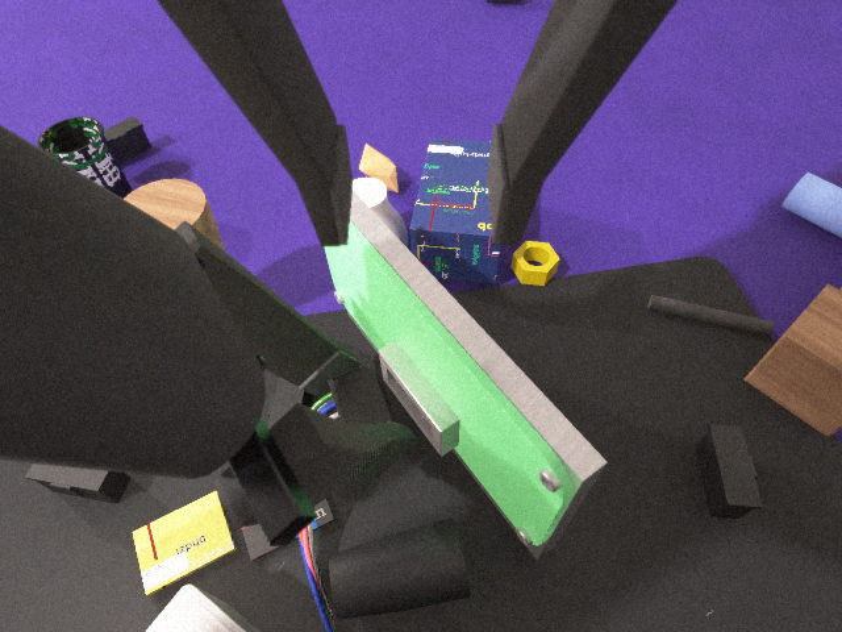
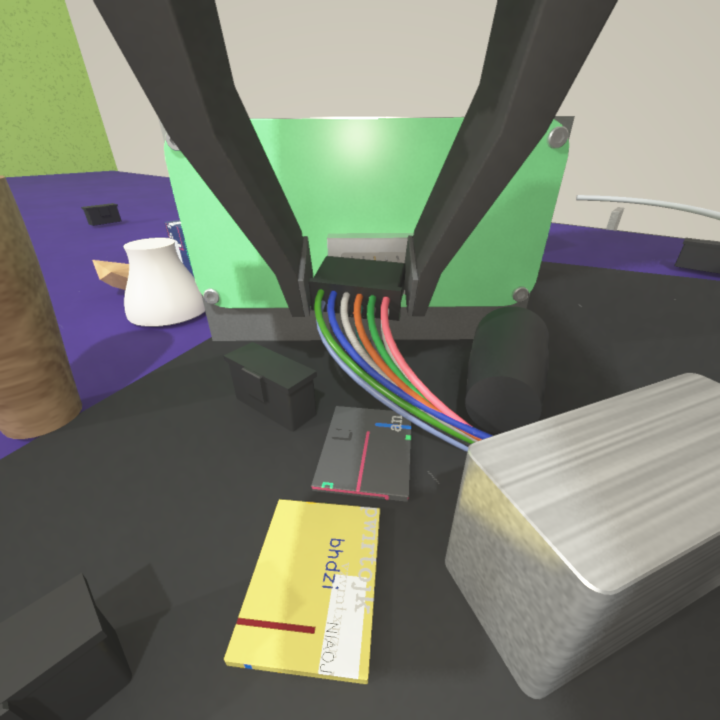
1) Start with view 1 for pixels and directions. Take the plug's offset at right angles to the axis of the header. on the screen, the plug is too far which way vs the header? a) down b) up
b
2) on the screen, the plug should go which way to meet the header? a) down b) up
a
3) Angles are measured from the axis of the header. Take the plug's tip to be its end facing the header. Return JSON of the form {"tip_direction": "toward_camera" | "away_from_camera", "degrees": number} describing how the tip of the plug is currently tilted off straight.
{"tip_direction": "toward_camera", "degrees": 19}
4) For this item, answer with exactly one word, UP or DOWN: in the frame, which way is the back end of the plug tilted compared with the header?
UP
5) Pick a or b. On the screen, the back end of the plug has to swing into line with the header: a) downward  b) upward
a
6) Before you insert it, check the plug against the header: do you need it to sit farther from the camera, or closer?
Closer
